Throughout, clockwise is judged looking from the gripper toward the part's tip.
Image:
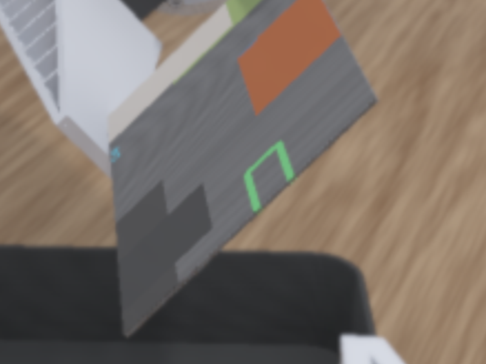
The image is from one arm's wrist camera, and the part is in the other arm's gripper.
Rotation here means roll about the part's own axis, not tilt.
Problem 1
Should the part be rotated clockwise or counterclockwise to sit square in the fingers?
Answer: Counterclockwise
